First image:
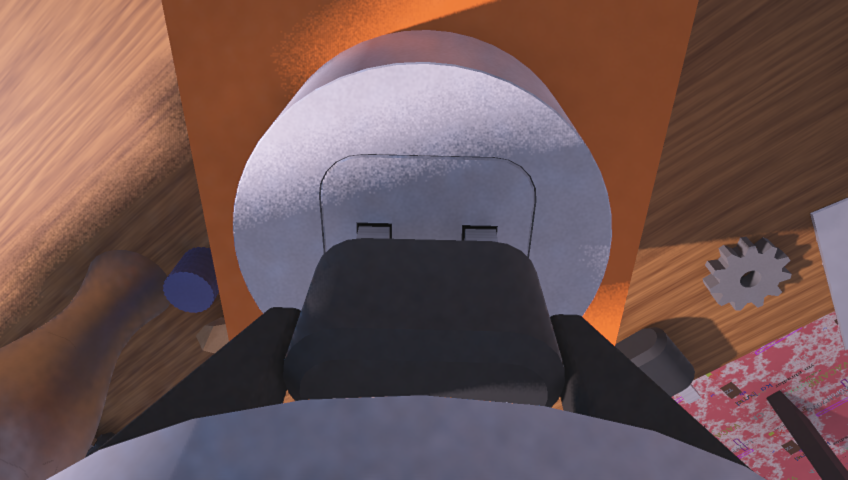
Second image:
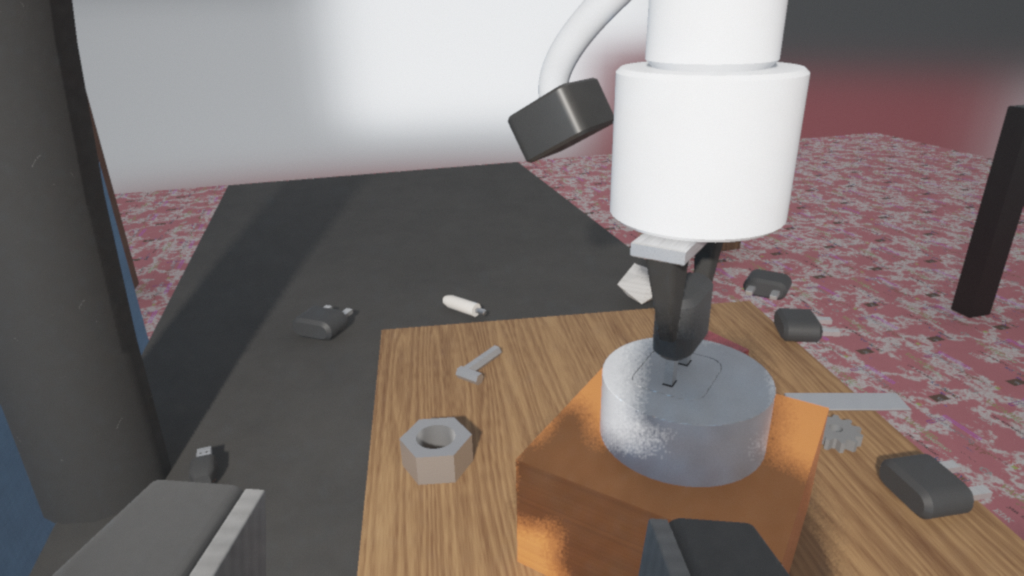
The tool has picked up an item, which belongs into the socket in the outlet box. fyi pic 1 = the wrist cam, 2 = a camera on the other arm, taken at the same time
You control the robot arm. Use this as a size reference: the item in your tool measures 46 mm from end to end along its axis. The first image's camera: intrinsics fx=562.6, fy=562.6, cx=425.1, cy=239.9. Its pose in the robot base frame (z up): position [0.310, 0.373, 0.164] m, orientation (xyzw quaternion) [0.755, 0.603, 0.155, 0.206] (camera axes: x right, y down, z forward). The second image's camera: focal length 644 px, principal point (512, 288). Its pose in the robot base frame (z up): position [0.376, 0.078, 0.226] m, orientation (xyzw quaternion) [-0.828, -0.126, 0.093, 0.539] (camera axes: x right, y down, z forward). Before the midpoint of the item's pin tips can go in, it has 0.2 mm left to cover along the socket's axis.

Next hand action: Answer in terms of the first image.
It's lined up and straight, so push it straight in.
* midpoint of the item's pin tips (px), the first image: (427, 235)
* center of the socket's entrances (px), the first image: (426, 234)
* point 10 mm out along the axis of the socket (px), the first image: (426, 260)
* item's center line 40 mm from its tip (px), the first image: (424, 367)
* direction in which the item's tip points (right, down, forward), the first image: [0.01, -0.50, 0.87]
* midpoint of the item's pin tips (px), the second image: (677, 371)
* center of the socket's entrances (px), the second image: (677, 372)
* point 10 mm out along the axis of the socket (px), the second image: (679, 354)
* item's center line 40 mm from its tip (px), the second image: (684, 296)
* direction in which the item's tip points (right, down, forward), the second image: [0.02, 0.92, 0.40]
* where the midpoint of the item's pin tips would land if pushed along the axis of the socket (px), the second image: (677, 371)
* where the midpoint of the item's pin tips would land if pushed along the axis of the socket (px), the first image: (427, 234)
